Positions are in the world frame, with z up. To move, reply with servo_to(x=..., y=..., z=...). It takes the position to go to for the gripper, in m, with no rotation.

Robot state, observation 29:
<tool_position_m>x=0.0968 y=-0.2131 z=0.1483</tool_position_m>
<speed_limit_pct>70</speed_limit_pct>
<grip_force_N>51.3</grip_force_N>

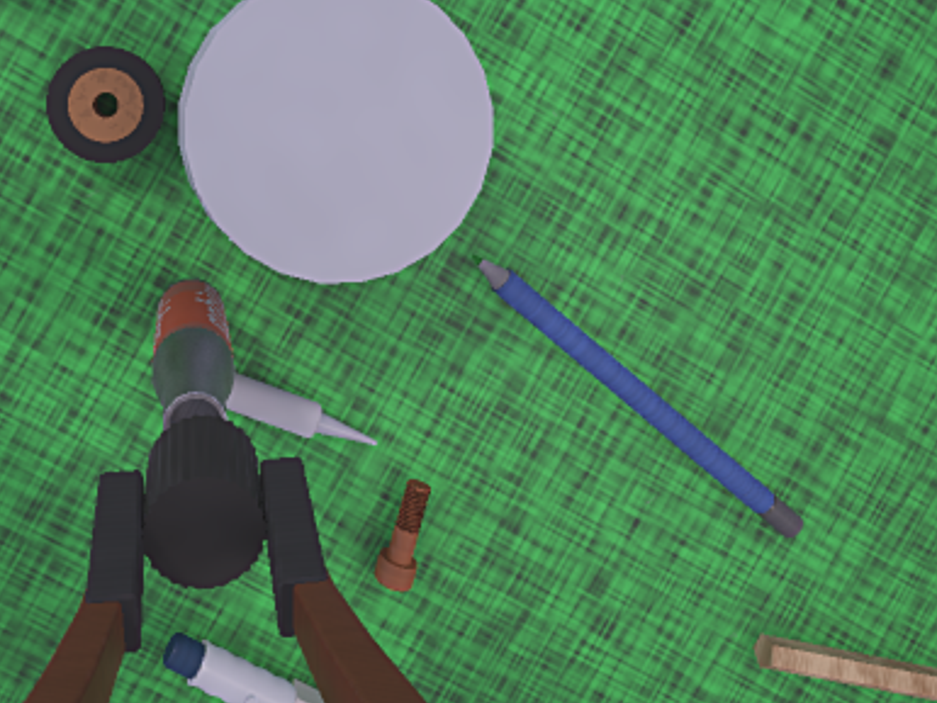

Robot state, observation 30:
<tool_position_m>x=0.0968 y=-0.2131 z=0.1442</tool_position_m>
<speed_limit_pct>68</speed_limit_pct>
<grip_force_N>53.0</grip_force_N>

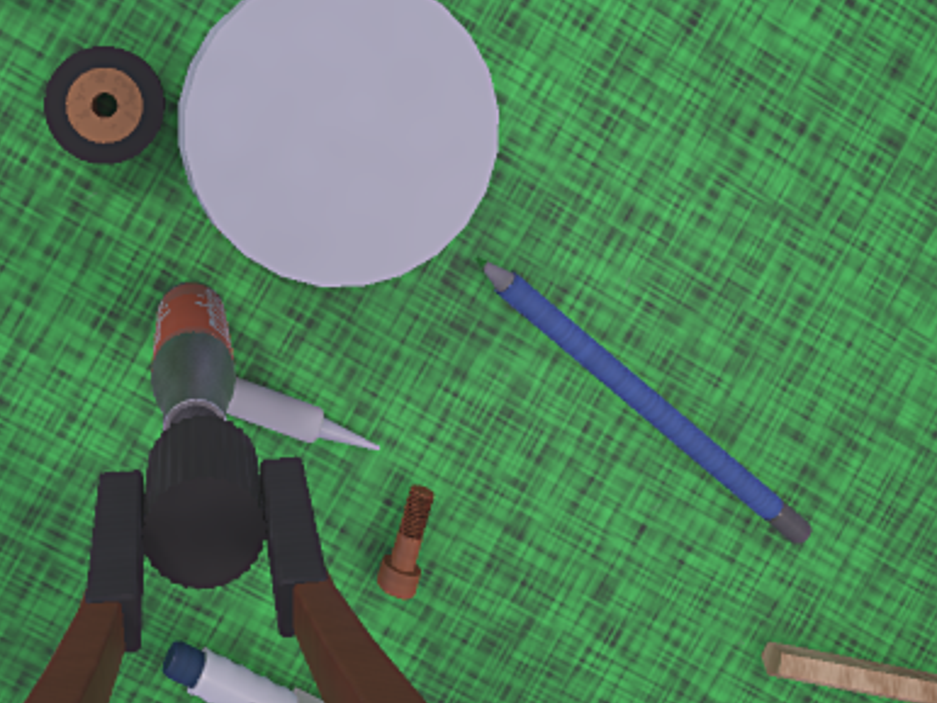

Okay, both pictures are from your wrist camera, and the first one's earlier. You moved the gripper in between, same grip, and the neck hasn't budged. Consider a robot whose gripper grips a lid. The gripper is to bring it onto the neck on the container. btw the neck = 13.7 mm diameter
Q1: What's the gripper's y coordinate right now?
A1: -0.2131 m
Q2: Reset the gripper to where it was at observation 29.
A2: servo_to(x=0.0968, y=-0.2131, z=0.1483)
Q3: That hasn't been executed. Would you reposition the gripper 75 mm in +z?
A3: servo_to(x=0.0968, y=-0.2131, z=0.2192)
